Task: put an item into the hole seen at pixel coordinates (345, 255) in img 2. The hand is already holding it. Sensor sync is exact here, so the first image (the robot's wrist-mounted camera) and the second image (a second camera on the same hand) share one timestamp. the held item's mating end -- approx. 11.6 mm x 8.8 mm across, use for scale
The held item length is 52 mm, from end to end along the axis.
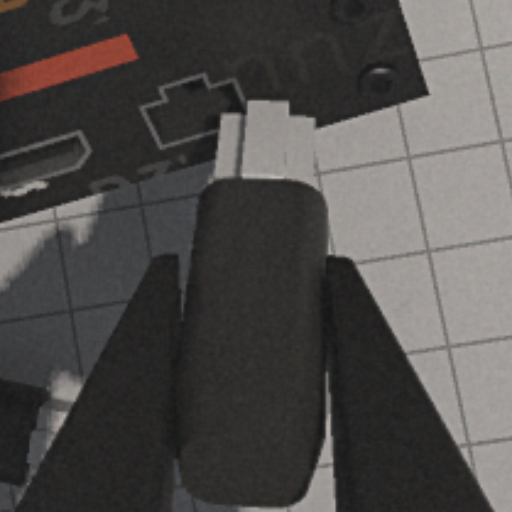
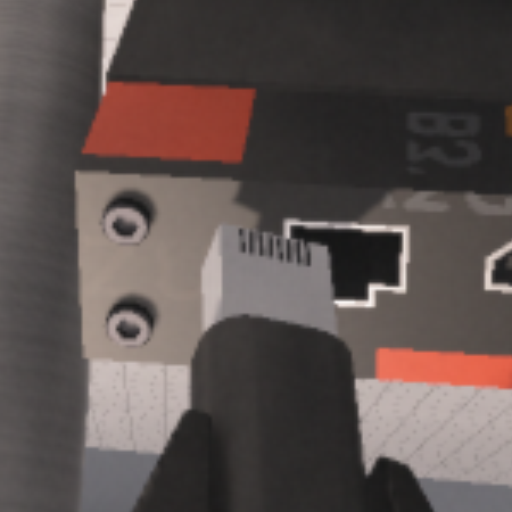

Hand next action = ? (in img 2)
Swing the item's rear end 8° left and 8° closer to the camera, pivoting on its leading end. Twist it 17° counterclockwise, as seen from its rear end. Move the item 8 mm right and 2 mm farther from the camera. Then slide it straight in.
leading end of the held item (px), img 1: (268, 135)
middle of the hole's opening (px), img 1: (196, 113)
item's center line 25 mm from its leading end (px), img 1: (258, 274)
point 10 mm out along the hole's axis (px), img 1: (203, 169)
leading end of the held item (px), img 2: (264, 256)
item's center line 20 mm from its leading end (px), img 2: (273, 399)
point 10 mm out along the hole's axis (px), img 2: (341, 309)
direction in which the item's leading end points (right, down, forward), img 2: [0.01, -0.54, 0.84]
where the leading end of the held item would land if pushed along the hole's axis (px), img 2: (268, 231)
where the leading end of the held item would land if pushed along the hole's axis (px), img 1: (263, 109)
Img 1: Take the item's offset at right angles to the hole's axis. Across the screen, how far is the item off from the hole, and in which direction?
9 mm to the right
